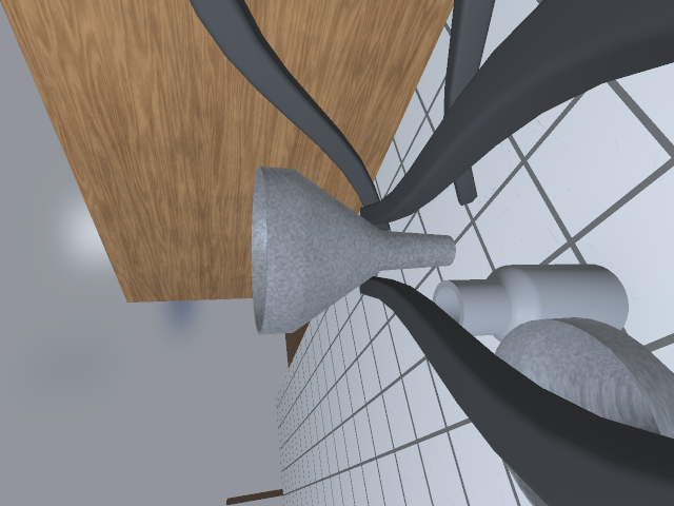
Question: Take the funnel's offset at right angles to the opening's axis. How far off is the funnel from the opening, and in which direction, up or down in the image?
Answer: 21.0 mm up

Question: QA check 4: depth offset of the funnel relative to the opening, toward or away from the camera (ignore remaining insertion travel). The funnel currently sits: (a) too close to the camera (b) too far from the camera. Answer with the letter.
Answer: a
